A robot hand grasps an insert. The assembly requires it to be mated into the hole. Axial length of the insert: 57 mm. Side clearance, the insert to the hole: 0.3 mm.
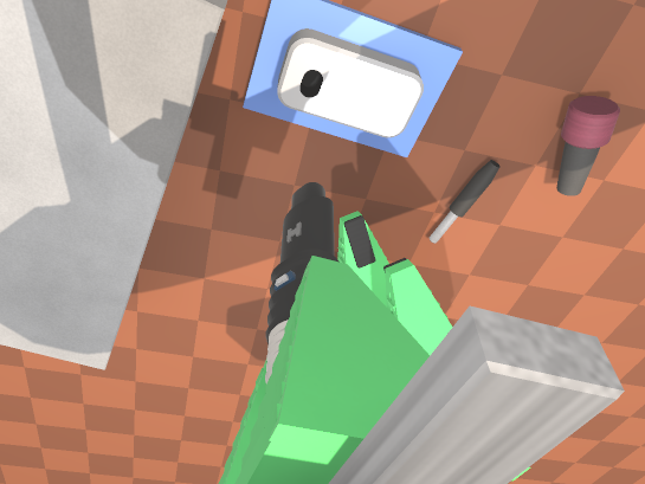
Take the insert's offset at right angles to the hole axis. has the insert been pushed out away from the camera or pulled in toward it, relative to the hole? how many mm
pushed out away from the camera, 2.0 mm
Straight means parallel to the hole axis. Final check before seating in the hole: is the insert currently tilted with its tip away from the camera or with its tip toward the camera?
It is tilted with its tip 2° toward the camera.
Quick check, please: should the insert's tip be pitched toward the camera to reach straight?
No
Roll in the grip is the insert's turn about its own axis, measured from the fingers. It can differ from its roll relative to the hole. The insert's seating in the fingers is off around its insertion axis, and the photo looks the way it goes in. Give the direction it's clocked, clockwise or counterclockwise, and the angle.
clockwise, 29°
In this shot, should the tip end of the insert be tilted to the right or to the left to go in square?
It should be tilted to the left.
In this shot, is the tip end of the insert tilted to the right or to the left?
It's tilted to the right.
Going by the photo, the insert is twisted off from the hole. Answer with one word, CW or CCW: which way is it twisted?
CW
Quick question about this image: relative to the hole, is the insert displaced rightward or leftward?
It's displaced leftward.
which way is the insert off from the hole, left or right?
left
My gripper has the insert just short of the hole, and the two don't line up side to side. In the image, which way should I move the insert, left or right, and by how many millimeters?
Right, 1.5 mm
